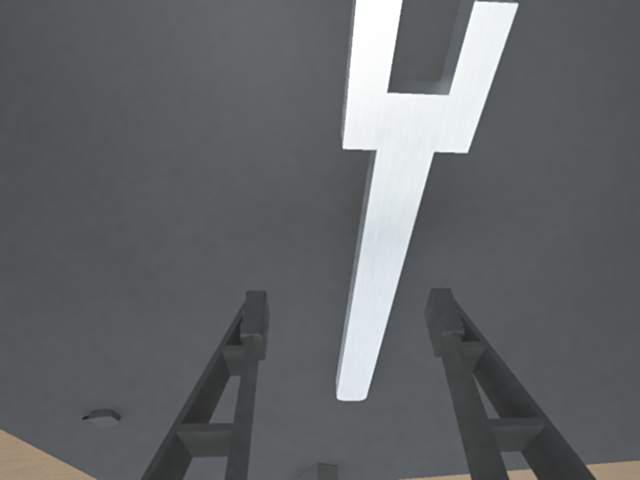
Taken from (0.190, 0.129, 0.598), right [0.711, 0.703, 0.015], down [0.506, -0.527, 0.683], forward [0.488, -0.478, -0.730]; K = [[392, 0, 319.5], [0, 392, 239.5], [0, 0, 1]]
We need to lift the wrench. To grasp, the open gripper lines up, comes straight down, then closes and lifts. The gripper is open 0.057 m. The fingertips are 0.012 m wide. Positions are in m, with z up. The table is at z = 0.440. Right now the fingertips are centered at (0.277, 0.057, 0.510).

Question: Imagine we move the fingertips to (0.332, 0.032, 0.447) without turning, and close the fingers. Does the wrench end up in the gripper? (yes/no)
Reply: yes
